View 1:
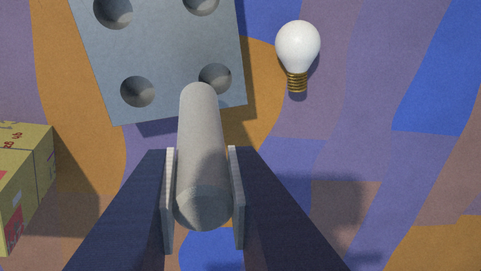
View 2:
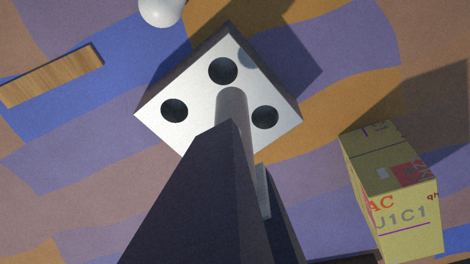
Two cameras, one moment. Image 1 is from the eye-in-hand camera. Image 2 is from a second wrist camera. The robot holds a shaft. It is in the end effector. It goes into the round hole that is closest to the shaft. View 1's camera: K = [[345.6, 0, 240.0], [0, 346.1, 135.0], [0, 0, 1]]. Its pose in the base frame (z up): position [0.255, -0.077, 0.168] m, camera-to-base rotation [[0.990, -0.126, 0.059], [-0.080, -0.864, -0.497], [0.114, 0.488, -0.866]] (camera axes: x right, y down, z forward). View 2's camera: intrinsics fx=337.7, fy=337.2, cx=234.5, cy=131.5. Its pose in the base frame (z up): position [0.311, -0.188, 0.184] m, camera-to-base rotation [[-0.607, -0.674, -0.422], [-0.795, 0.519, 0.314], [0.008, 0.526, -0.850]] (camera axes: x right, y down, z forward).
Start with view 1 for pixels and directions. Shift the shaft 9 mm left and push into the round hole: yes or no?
No. That move goes the wrong way. Move the shaft 9 mm right. Then slide it straight in.
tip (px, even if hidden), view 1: (198, 97)
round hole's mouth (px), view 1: (215, 79)
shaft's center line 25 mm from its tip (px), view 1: (199, 123)
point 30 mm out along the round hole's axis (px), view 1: (218, 102)
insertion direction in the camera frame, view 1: [-0.11, -0.49, 0.87]
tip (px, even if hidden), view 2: (231, 99)
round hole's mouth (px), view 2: (223, 71)
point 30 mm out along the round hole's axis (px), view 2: (221, 93)
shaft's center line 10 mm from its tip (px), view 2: (231, 107)
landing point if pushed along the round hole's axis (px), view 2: (231, 83)
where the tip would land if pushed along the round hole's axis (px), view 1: (198, 80)
